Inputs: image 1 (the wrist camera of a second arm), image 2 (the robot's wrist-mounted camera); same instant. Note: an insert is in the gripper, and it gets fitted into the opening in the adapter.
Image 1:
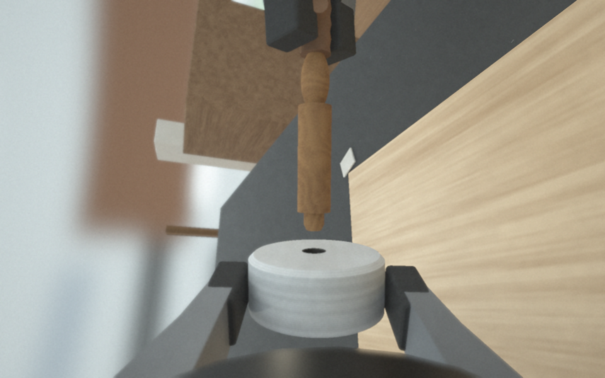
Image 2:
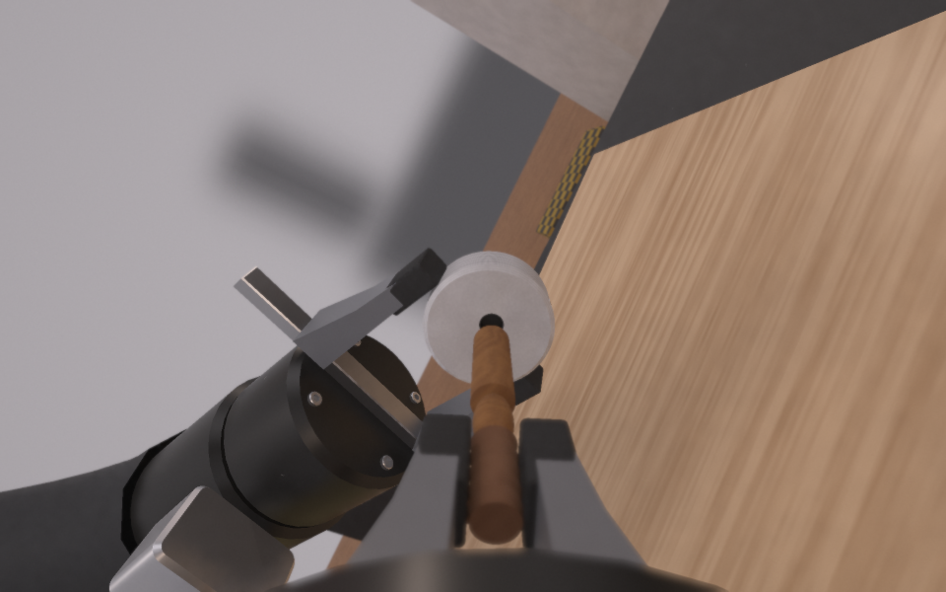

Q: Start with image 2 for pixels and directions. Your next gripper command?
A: It's lined up and straight, so push it straight in.
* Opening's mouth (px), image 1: (313, 250)
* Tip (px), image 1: (313, 230)
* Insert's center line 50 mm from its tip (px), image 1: (315, 62)
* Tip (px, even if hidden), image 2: (491, 333)
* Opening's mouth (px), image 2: (491, 325)
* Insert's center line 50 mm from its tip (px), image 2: (493, 438)
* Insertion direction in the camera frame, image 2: [0.03, -0.34, 0.94]
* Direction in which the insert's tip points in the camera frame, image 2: [0.02, -0.34, 0.94]
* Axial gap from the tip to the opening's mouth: 6 mm
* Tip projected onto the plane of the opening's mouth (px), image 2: (491, 324)
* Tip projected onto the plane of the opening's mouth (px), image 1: (313, 250)
